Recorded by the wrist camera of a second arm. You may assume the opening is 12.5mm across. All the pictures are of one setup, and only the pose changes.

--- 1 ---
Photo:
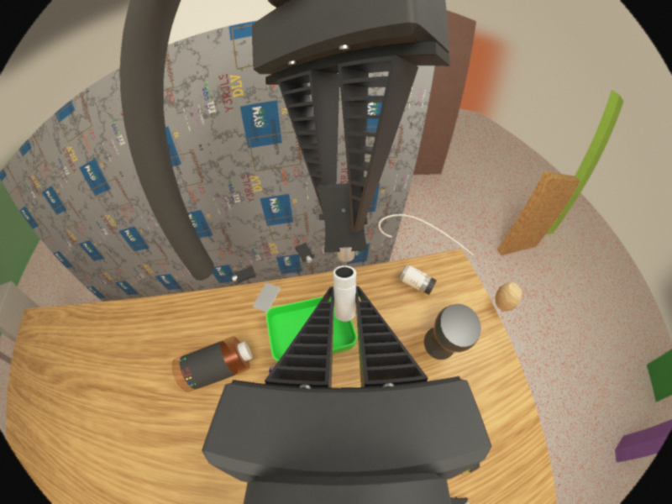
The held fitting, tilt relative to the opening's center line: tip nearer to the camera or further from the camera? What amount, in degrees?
0°
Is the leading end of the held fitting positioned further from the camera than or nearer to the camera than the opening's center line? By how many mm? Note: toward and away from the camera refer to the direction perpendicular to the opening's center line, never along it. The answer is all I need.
3.1 mm further
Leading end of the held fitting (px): [346, 257]
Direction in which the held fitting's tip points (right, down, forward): [0.07, 0.84, 0.54]

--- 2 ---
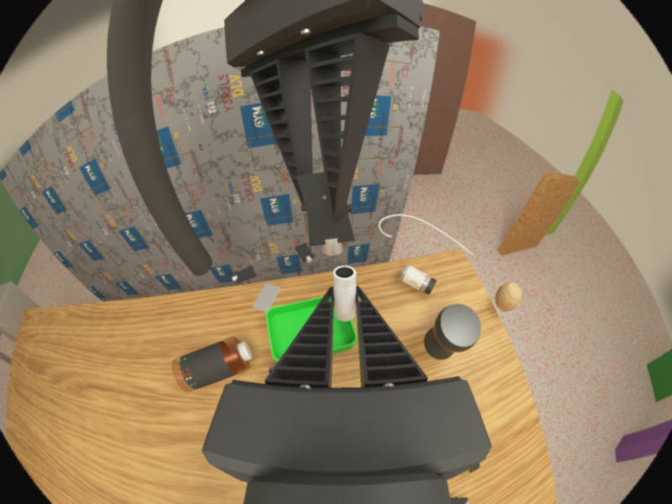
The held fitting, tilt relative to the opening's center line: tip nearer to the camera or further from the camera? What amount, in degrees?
9° nearer
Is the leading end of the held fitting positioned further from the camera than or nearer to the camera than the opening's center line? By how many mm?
3.4 mm nearer
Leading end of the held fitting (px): [333, 251]
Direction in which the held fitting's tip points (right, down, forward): [0.14, 0.91, 0.40]

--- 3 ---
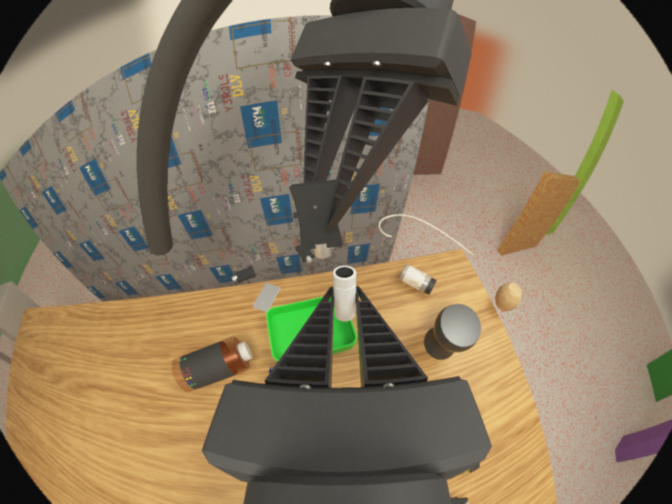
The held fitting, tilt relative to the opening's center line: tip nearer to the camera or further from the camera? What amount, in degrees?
3° nearer
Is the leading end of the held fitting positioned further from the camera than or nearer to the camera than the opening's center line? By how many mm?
6.7 mm further
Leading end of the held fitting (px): [323, 254]
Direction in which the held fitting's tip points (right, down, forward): [0.10, 0.86, 0.49]

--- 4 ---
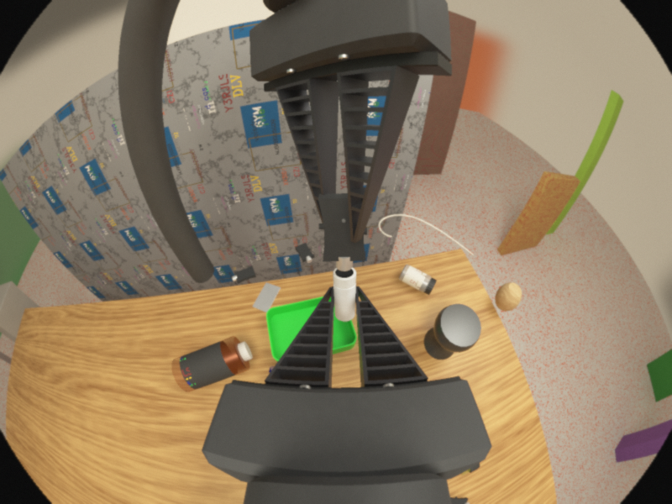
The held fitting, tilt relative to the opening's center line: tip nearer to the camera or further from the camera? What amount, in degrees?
0°
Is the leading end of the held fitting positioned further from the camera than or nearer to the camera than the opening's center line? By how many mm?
0.0 mm
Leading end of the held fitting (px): [344, 266]
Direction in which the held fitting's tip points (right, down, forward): [0.03, 0.84, 0.54]

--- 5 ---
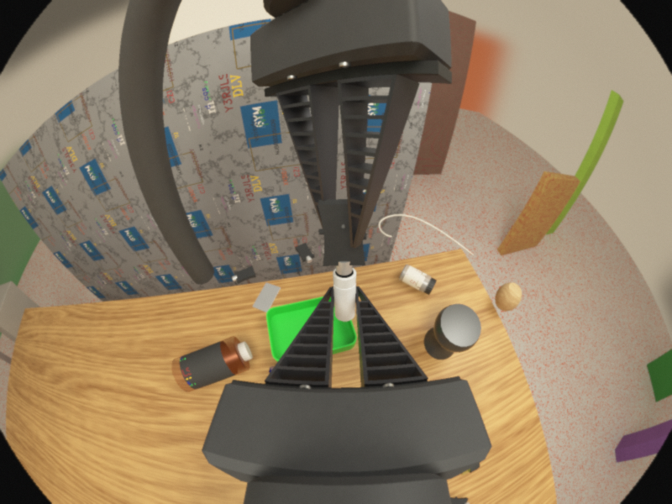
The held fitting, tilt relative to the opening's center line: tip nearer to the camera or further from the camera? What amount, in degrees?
0°
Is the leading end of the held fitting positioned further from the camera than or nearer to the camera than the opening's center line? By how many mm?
0.1 mm further
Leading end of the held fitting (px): [344, 270]
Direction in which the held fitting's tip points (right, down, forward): [0.04, 0.84, 0.54]

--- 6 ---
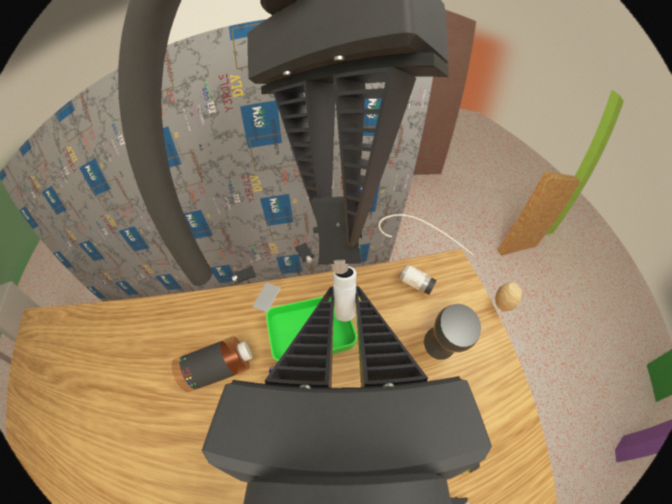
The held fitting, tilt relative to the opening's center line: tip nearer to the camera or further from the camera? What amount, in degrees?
2° further
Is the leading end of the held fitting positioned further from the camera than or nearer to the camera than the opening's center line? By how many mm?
0.8 mm nearer
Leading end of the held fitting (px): [340, 268]
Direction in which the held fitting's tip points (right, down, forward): [0.04, 0.82, 0.57]

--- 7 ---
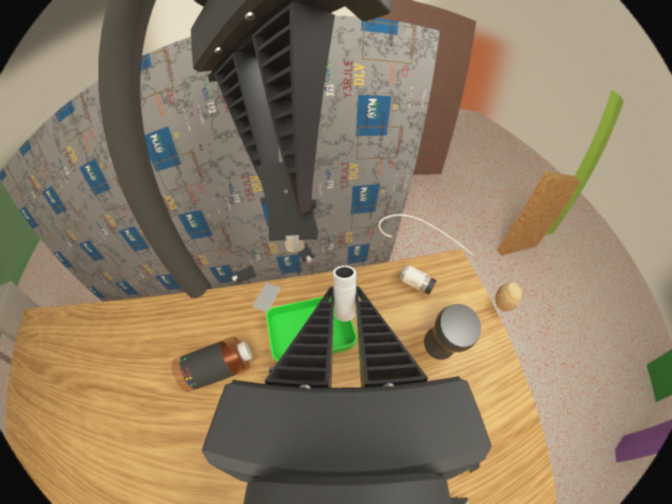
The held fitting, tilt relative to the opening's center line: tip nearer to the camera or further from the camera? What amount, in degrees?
0°
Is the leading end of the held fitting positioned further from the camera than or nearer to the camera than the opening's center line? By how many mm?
8.5 mm nearer
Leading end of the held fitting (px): [295, 247]
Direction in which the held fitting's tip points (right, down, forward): [0.03, 0.84, 0.54]

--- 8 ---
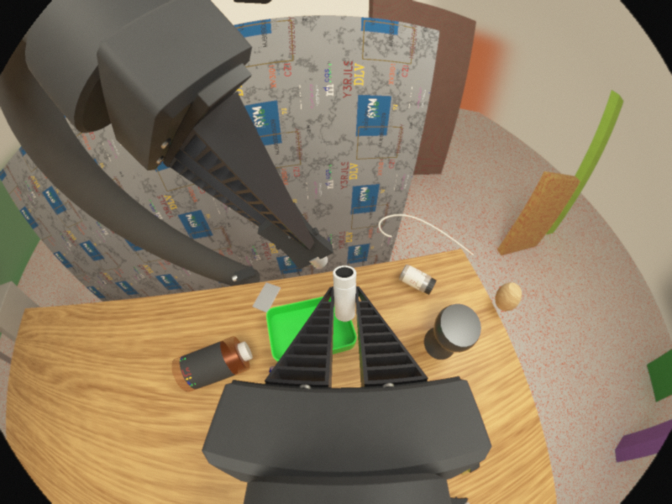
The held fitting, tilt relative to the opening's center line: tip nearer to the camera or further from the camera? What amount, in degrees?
16° further
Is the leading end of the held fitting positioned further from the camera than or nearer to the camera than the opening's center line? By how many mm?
8.6 mm further
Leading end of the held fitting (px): [321, 262]
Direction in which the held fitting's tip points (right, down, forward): [0.51, 0.55, 0.66]
